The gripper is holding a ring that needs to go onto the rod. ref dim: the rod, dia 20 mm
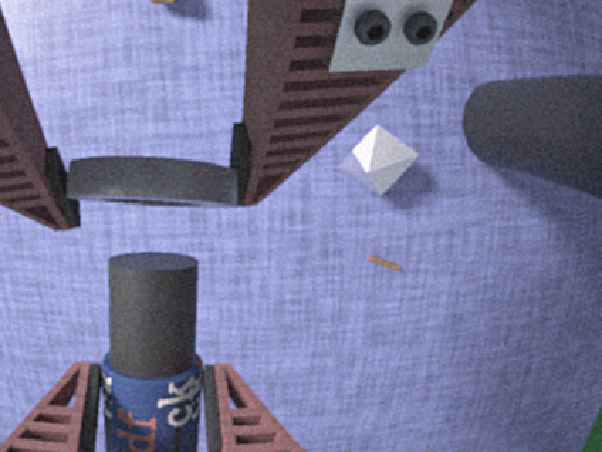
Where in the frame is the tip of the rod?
(153, 260)
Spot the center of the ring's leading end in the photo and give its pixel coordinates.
(151, 202)
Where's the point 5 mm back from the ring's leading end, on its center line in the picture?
(152, 178)
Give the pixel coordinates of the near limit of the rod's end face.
(153, 270)
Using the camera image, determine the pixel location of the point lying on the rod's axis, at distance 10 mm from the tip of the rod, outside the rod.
(154, 214)
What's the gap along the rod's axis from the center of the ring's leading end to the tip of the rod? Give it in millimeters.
13 mm
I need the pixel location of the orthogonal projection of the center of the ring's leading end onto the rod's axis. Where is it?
(154, 200)
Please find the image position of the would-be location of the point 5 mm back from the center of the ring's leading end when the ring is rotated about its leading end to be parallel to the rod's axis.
(151, 178)
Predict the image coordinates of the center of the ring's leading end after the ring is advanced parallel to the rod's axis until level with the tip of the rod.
(150, 265)
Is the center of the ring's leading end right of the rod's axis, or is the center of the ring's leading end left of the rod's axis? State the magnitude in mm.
1 mm left
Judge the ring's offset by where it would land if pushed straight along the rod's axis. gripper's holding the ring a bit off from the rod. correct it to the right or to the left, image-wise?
to the right
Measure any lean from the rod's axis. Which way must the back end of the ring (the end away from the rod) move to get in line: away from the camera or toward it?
Toward it
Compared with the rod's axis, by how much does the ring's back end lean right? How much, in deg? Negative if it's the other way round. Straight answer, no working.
2.6
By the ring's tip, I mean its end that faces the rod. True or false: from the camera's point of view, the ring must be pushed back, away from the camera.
True
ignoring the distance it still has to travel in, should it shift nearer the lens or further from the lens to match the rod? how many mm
further from the lens, 6 mm
